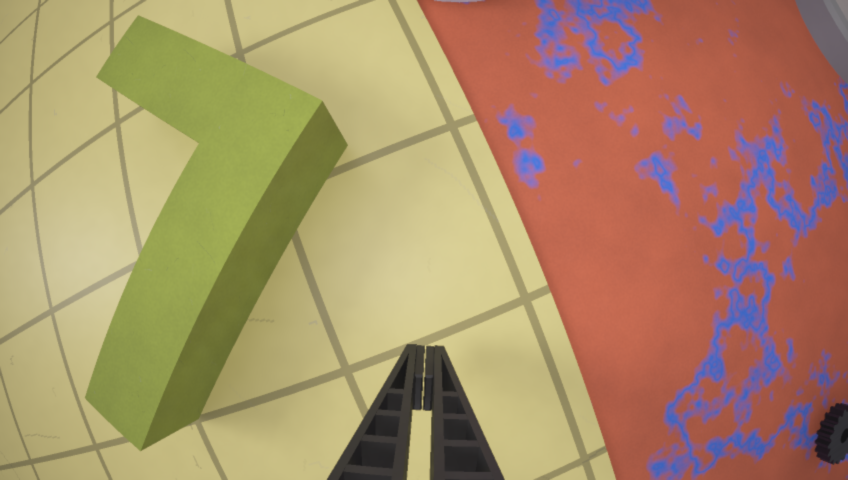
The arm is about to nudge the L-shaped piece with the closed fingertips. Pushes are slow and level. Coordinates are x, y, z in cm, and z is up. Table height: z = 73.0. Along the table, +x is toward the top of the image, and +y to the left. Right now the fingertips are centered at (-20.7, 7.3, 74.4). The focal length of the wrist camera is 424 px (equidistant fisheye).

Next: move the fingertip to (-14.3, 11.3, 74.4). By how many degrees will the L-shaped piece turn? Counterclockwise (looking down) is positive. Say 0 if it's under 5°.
16
